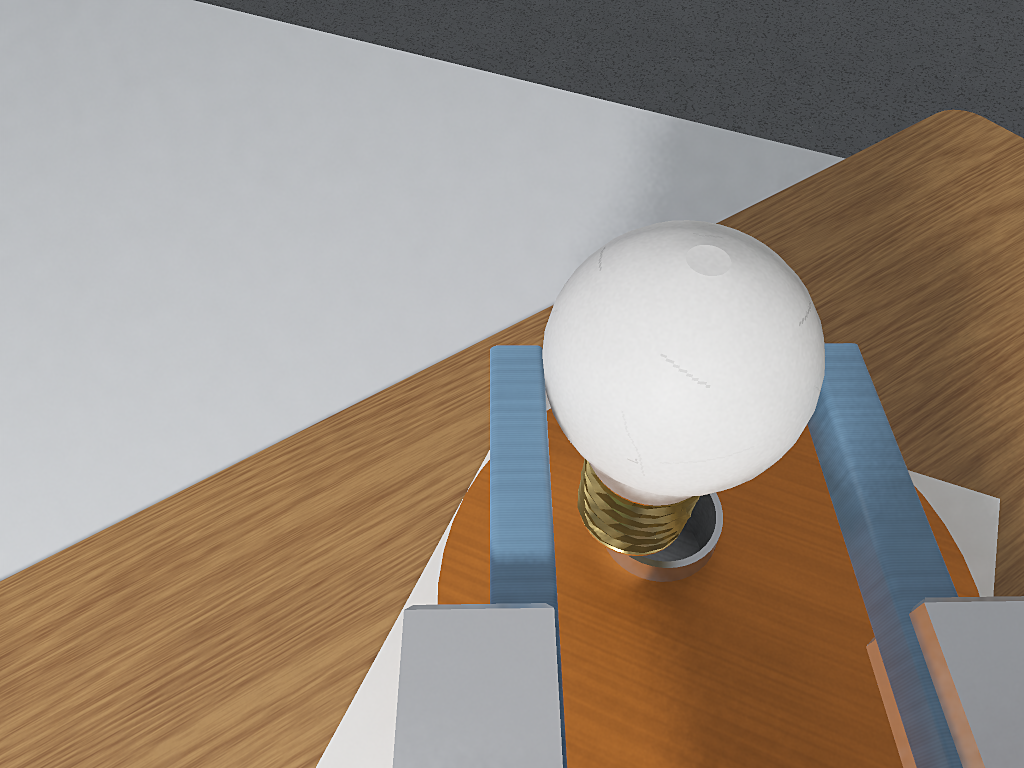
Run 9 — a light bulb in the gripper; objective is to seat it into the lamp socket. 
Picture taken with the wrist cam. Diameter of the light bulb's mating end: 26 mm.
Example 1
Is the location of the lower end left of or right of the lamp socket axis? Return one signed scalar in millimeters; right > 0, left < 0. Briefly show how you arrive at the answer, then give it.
Lower end at [631, 507], lamp socket at [661, 510]
Gap along the axis ≈ 13.7 mm
Pushed straight in, it lands at [627, 532]
Its miss has a component of 29.3 px left
Scale that way ≈ 4.06 px/mm
Offset = 29.3 / 4.06 = 7.2 mm
=> -7.2
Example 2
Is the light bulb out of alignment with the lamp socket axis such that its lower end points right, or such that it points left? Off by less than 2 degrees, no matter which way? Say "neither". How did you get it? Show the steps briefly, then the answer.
Lower end at [631, 507]
50 mm back along its center line: [671, 377]
If it were straight, that would be at [651, 377]
The difference has a component of 20.0 px right
At about 5.69 px/mm, that's 20.0 / 5.69 = 3.5 mm
Its upper end leans asin(3.5 / 50) = 4° that way, so its lower end points left
=> left
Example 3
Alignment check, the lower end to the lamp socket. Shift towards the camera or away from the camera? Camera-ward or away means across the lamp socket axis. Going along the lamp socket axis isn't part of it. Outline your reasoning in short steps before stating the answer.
Lower end at [631, 507], lamp socket at [661, 510]
Gap along the axis ≈ 13.7 mm
Pushed straight in, it lands at [627, 532]
Its miss has a component of 29.0 px towards the camera
Scale that way ≈ 3.58 px/mm
Offset = 29.0 / 3.58 = 8.1 mm
=> away
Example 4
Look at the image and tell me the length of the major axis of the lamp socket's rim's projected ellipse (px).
110
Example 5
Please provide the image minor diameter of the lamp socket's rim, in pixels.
94
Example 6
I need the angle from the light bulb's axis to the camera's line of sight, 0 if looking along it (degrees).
29
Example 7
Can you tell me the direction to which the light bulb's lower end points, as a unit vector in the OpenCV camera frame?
[-0.01, 0.60, 0.80]
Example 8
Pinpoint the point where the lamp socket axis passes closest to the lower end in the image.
[667, 484]
